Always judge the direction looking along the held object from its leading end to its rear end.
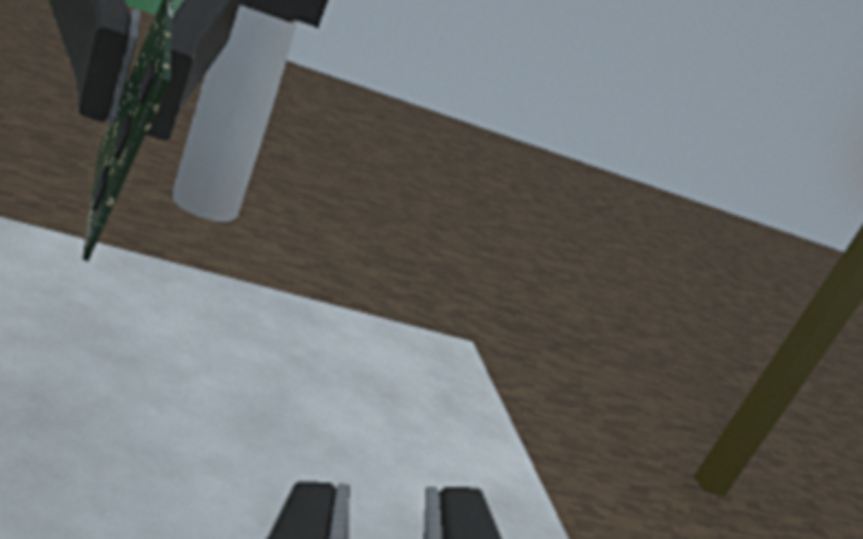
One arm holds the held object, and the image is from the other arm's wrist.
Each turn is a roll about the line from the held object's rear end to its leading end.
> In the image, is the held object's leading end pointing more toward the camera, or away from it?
Toward

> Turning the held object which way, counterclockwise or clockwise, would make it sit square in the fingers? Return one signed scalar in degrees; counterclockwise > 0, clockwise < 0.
8
